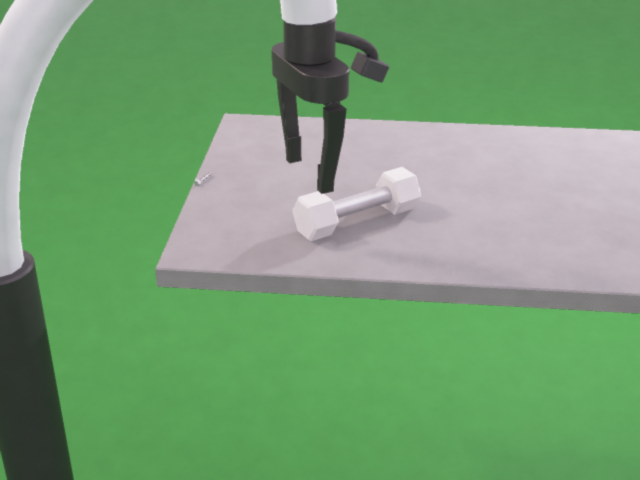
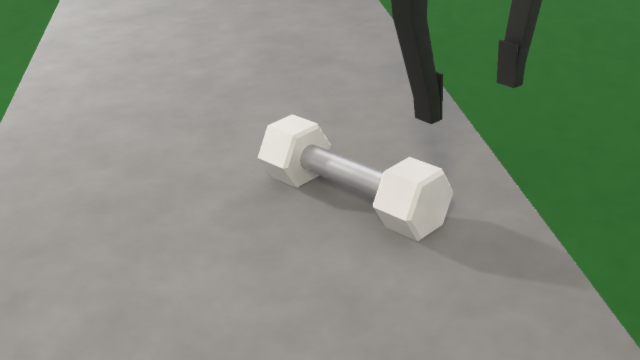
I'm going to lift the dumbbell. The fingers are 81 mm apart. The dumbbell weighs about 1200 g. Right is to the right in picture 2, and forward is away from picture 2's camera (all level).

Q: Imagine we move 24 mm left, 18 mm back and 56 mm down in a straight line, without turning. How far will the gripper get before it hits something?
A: All the way
